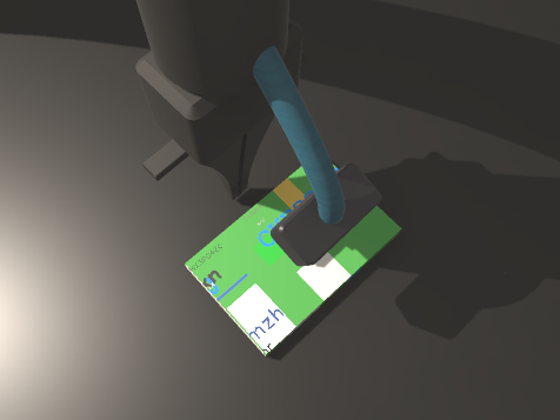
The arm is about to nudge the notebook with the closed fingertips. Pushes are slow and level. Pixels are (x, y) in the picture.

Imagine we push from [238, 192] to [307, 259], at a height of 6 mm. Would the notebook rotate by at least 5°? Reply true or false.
false
